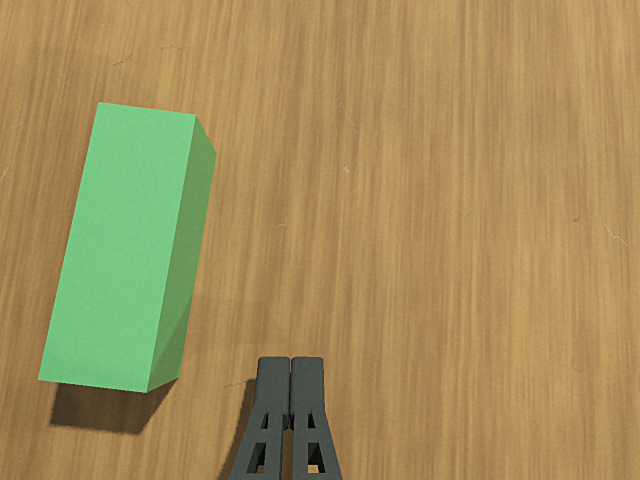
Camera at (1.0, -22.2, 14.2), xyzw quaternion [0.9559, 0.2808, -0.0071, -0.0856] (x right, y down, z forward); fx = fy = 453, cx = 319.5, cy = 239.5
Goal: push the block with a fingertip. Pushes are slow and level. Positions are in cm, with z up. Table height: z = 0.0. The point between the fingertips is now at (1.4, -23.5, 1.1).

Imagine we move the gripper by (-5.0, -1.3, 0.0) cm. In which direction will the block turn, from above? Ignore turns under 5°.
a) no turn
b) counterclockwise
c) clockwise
c
